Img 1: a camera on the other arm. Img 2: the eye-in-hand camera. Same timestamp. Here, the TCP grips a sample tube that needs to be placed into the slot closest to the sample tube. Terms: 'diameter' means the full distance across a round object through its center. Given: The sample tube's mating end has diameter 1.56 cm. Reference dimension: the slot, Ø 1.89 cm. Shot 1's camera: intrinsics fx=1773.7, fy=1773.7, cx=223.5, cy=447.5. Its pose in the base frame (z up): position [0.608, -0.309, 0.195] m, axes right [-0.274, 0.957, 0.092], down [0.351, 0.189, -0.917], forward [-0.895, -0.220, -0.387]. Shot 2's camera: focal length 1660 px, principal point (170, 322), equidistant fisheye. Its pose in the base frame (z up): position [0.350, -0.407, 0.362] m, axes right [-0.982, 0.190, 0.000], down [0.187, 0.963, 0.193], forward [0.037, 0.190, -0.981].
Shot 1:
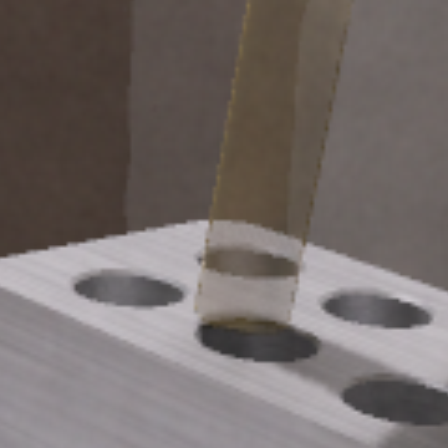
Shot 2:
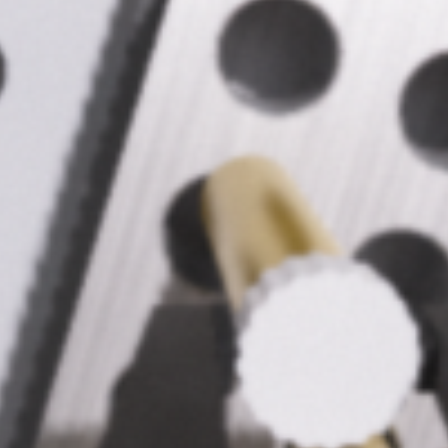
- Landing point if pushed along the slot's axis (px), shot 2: (249, 201)
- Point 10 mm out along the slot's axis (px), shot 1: (264, 279)
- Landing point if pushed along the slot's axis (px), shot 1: (240, 325)

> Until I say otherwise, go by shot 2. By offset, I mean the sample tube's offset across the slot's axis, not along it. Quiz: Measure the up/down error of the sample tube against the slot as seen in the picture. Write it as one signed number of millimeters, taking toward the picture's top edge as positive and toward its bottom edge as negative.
+5.3 mm

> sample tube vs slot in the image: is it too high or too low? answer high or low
high
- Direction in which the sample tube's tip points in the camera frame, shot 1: [-0.17, 0.91, 0.37]
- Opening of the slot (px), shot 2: (222, 234)
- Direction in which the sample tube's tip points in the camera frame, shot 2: [-0.05, -0.26, 0.97]
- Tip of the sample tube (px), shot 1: (241, 321)
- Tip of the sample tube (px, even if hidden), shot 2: (249, 202)
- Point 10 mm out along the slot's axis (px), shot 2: (224, 244)

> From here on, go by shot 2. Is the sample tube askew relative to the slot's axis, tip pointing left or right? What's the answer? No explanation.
Left

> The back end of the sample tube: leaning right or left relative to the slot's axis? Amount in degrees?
3 deg right
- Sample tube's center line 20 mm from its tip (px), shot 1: (263, 201)
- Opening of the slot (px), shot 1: (258, 339)

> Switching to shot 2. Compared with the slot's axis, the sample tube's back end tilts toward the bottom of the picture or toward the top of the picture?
Down
